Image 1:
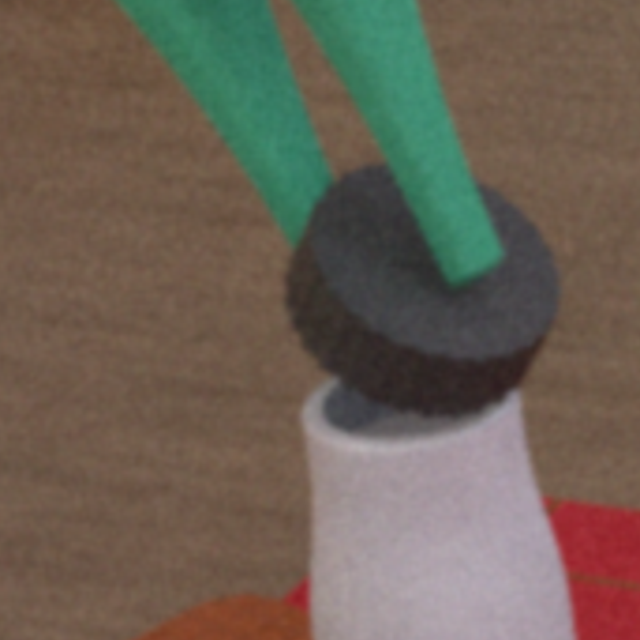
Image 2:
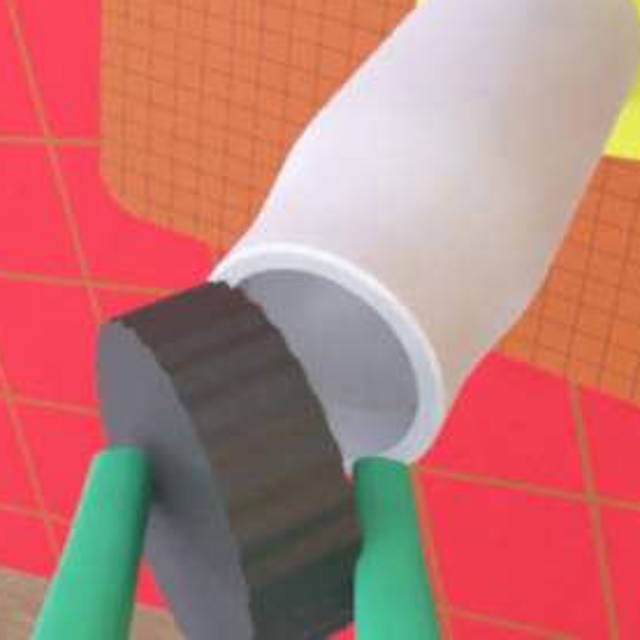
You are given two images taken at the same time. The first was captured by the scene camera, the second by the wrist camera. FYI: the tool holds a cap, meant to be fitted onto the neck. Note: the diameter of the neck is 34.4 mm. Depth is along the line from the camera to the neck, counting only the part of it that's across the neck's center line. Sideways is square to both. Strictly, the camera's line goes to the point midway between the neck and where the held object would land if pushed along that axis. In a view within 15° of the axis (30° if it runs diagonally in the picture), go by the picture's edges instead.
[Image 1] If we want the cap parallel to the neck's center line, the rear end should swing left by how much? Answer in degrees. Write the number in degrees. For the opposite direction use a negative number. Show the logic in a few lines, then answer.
Leading end at [409, 316]
10 mm back along its center line: [428, 274]
If it were straight, that would be at [400, 258]
The difference has a component of 25.7 px right
At about 6.41 px/mm, that's 25.7 / 6.41 = 4.0 mm
Its rear end leans asin(4.0 / 10) = 24° that way, so its leading end points left
Final answer: 24

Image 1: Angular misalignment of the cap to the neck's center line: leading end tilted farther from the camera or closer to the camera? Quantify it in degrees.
farther, 25°

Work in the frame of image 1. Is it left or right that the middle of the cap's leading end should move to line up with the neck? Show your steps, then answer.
Leading end at [409, 316], neck at [409, 397]
Gap along the axis ≈ 13.0 mm
Pushed straight on, it lands at [419, 390]
Its miss has a component of 11.5 px right
Scale that way ≈ 6.32 px/mm
Offset = 11.5 / 6.32 = 1.8 mm
Final answer: left

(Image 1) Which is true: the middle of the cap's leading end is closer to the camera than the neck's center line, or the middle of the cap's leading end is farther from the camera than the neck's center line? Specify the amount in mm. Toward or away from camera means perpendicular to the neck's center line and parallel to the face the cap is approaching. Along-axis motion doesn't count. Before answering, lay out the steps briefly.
Image 1: leading end at [409, 316], neck at [409, 397]
Image 2: leading end at [268, 448], neck at [313, 365]
Let g be the gap along the axis, d the offset away from image 1's camera, and s the offset to the right in image 1
s ≈ 1.8 mm
In image 1 it looks 12.5 mm out along the axis: 0.9 g + 0.43 d = 12.5
In image 2 it looks 1.1 mm across the axis (right is positive): 0.95 d - 0.31 s = 1.1
Solving: g = 13.1 mm, d = 1.7 mm
Final answer: farther, 1.7 mm
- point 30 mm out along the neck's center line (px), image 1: [383, 223]
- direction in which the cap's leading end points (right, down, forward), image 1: [-0.33, 0.70, 0.63]
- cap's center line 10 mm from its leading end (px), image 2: [194, 482]
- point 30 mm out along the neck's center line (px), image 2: [198, 536]
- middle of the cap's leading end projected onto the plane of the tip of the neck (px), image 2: [313, 381]

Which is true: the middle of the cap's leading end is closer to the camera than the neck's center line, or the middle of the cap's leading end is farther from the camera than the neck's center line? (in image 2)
farther

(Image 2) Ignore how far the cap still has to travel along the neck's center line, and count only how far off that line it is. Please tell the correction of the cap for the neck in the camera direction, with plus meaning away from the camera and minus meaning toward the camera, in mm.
-2.3 mm
